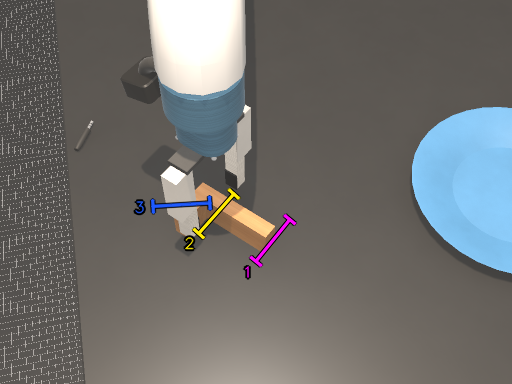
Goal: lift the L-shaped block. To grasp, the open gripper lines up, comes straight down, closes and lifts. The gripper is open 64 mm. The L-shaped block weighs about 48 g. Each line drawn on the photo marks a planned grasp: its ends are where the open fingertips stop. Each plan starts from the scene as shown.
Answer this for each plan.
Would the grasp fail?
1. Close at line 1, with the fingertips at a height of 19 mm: No.
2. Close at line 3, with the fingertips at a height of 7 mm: Yes.
